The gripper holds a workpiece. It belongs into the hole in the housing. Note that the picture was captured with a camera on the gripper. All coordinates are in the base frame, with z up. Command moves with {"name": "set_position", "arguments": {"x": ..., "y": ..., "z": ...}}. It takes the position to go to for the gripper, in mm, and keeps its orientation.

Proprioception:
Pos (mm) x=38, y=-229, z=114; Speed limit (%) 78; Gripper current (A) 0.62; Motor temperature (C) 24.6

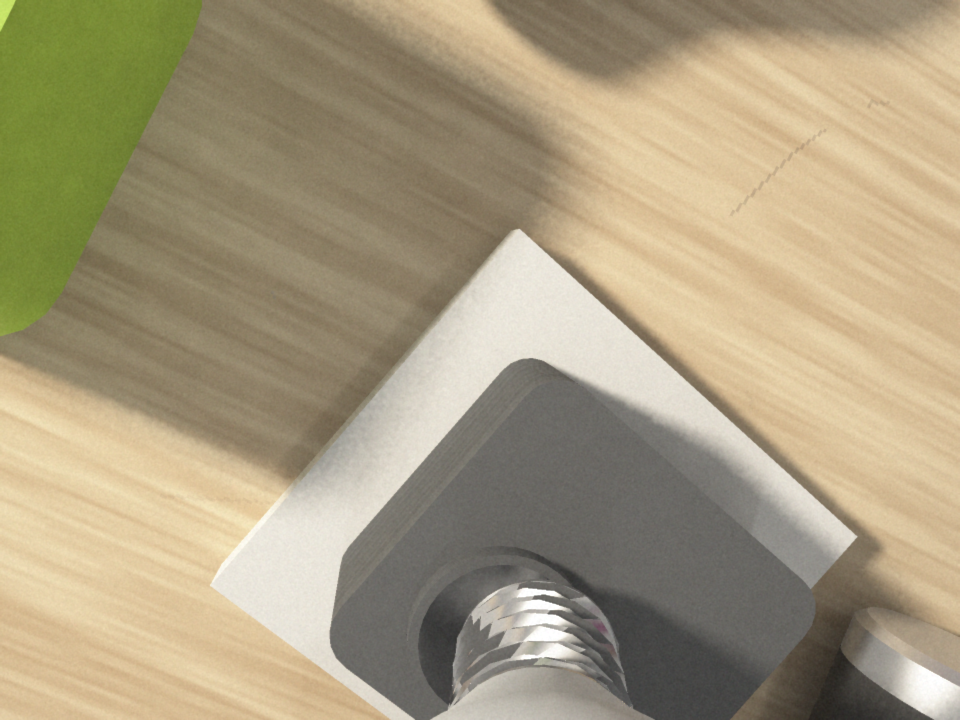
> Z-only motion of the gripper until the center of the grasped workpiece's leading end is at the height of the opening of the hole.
{"name": "set_position", "arguments": {"x": 38, "y": -229, "z": 110}}
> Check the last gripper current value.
0.62 A
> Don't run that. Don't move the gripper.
{"name": "set_position", "arguments": {"x": 38, "y": -229, "z": 114}}
